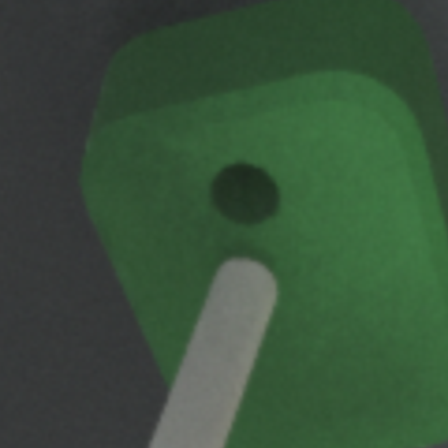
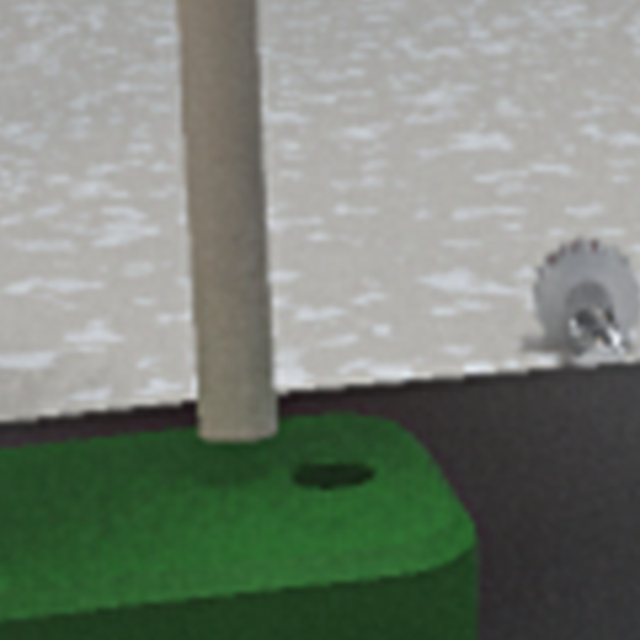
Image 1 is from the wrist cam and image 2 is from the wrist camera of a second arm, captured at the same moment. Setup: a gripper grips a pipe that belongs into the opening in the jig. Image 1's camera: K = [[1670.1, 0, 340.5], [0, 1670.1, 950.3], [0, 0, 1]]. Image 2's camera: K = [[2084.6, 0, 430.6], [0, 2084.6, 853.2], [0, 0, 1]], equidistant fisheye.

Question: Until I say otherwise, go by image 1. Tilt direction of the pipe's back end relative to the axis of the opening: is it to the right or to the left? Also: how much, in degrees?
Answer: 7° left
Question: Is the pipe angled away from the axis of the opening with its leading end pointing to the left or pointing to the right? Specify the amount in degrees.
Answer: 7° right
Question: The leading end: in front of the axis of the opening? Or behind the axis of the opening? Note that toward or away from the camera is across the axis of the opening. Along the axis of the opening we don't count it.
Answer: behind
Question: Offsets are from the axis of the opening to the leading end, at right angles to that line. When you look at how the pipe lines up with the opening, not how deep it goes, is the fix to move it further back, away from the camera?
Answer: No
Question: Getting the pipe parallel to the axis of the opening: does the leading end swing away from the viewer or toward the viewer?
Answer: away
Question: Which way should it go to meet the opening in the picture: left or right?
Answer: Left
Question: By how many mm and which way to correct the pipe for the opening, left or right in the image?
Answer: 2 mm left
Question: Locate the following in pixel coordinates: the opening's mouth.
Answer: (244, 196)
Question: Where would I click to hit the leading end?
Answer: (246, 286)
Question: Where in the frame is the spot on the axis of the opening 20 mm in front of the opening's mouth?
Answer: (220, 333)
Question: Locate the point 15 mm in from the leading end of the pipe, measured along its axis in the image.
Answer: (208, 388)
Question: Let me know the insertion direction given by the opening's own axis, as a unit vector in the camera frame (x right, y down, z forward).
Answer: [0.08, -0.85, 0.52]
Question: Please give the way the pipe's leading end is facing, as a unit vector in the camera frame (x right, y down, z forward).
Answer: [0.21, -0.84, 0.49]
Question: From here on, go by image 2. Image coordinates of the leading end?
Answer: (238, 432)
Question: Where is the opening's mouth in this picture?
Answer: (332, 473)
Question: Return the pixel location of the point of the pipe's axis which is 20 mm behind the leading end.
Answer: (225, 184)
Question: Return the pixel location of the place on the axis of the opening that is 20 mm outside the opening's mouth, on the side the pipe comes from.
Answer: (321, 231)
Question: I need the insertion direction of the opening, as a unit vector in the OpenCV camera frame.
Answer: [0.02, 0.86, 0.52]
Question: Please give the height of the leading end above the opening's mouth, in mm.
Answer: 4
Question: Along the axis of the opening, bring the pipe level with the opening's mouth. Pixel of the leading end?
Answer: (241, 474)
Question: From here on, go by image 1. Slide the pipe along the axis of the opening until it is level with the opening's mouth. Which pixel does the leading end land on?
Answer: (250, 262)
